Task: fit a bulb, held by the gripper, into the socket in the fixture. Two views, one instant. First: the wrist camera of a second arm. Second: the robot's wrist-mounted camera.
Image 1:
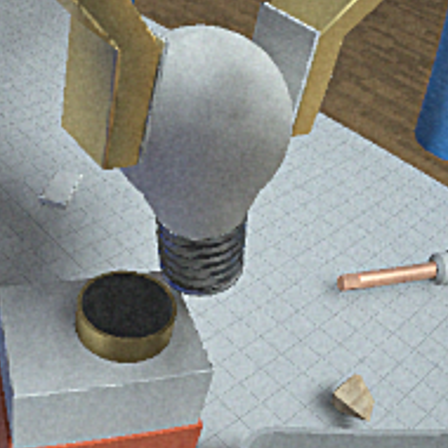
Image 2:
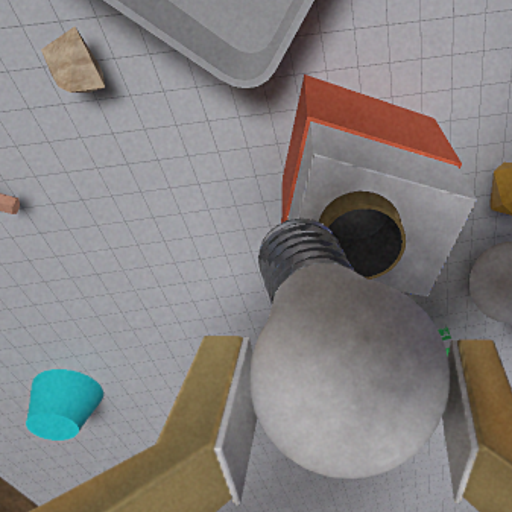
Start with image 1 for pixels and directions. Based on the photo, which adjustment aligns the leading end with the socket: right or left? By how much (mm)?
19.7 mm left
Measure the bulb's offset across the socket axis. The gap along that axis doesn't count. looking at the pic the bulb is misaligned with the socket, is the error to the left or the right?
to the right
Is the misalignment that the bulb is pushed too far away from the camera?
Yes
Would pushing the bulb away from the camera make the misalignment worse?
Yes
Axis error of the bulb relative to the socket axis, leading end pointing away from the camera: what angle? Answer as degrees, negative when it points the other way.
9
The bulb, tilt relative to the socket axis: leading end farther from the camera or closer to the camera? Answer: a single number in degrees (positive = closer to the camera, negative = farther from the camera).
-9
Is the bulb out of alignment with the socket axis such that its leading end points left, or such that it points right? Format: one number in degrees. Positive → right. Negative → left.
9
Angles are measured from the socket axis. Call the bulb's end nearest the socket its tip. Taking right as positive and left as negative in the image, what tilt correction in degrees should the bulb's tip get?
-9°
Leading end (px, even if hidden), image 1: [201, 265]
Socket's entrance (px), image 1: [127, 304]
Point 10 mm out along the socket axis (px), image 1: [130, 280]
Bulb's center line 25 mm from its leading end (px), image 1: [201, 205]
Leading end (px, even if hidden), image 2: [298, 253]
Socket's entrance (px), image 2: [362, 245]
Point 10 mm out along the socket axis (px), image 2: [366, 261]
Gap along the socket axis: 11.5 mm
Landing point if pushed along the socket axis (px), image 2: [298, 234]
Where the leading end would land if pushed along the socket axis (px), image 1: [195, 292]
